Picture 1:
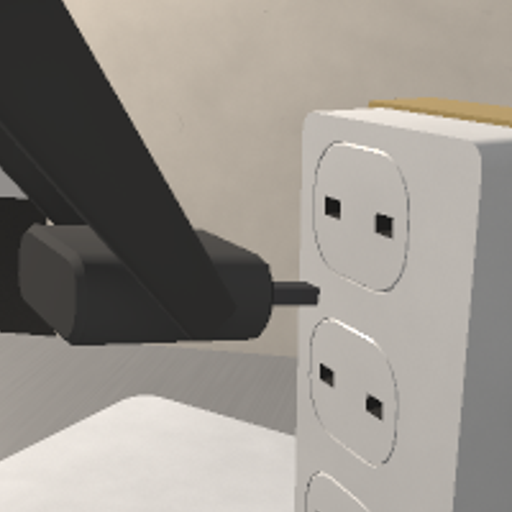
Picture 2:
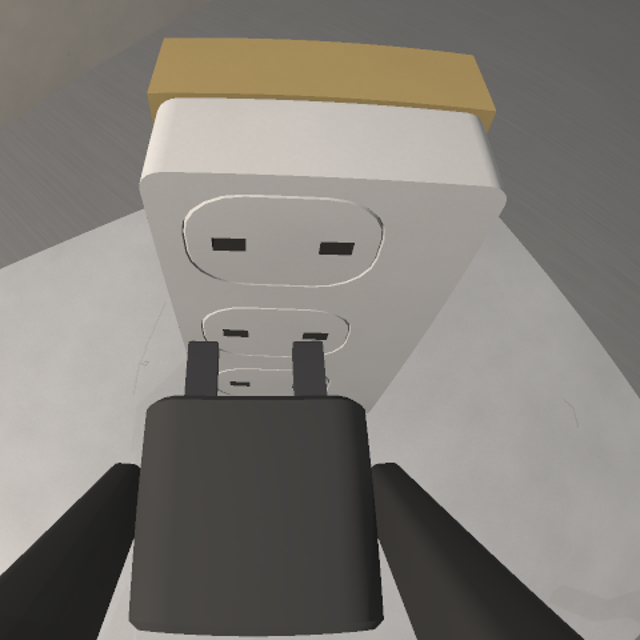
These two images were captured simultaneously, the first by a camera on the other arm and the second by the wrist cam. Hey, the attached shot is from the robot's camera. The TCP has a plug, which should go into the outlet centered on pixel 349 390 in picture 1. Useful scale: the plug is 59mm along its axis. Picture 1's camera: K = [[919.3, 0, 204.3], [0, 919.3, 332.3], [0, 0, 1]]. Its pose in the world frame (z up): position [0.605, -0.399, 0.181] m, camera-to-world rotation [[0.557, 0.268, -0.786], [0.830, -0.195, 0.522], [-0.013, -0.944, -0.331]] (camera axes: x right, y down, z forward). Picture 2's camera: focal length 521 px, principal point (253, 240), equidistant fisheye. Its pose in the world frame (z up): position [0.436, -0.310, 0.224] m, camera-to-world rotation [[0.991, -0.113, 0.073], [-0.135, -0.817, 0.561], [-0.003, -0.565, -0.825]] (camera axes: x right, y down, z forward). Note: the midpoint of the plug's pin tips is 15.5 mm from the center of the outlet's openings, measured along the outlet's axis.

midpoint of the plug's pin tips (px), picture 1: (287, 281)
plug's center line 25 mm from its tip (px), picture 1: (192, 281)
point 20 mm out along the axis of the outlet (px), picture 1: (278, 404)
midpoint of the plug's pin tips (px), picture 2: (255, 345)
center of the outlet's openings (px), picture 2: (275, 335)
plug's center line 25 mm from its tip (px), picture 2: (255, 456)
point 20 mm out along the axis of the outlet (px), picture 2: (273, 404)
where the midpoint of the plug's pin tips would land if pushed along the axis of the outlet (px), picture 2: (258, 282)
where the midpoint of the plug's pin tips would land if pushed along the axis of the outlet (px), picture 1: (343, 273)
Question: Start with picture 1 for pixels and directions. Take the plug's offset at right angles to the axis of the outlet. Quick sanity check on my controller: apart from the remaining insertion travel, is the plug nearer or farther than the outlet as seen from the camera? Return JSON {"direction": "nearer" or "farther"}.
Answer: {"direction": "nearer"}
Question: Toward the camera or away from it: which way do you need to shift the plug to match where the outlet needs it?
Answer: Away
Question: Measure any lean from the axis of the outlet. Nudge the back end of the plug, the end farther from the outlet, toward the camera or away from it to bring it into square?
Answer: Away from it
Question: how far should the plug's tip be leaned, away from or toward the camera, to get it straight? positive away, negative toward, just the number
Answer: -5.5°
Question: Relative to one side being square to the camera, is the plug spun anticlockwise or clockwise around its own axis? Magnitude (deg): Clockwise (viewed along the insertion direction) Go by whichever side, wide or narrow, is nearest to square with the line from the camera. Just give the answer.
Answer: 14.3 degrees clockwise
